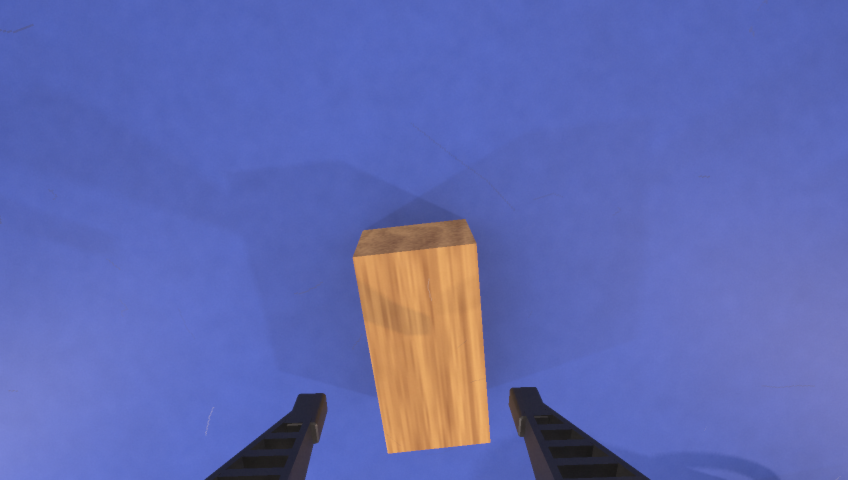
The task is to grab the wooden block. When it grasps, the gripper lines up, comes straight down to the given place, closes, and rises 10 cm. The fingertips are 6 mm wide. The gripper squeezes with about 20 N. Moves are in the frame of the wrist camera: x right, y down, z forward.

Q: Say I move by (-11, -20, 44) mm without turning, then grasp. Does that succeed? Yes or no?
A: No
